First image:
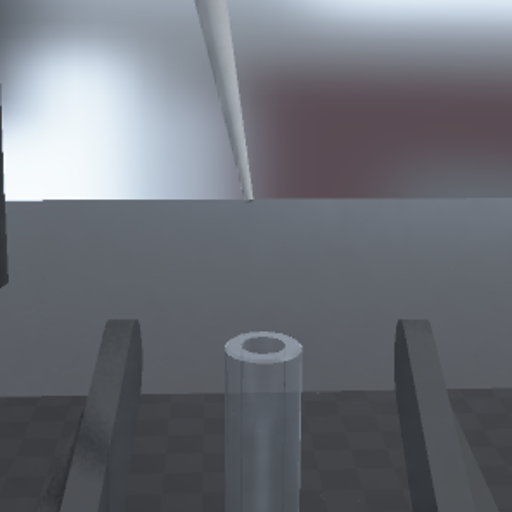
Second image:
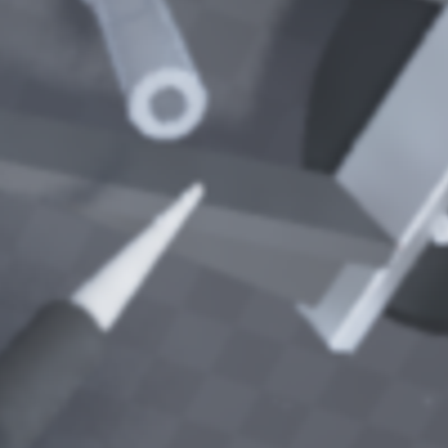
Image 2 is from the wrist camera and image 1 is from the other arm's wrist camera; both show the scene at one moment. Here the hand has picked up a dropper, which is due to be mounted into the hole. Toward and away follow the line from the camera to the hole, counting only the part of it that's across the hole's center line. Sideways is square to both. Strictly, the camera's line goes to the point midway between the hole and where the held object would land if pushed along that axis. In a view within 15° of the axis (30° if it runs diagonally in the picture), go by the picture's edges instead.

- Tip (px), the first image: (249, 201)
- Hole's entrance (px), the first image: (263, 345)
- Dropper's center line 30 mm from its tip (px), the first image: (212, 8)
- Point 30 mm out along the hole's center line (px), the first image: (265, 140)
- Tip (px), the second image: (197, 189)
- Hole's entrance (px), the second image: (168, 105)
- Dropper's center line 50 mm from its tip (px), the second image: (45, 362)
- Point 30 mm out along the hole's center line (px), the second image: (204, 200)
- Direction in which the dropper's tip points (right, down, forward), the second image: [0.51, -0.40, 0.77]
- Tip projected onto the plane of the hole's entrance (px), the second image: (172, 121)
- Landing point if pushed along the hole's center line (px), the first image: (248, 350)

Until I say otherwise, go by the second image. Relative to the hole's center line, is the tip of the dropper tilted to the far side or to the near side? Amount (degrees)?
Far side, 14 deg

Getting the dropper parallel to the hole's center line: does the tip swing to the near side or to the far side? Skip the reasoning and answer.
Near side

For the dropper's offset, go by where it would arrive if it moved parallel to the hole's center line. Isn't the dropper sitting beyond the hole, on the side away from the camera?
Yes

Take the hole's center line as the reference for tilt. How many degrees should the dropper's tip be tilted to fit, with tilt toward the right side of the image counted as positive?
-28°

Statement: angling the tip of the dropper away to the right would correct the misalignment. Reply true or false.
false

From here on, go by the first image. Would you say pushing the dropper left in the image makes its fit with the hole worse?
Yes

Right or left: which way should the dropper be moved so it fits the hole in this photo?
right
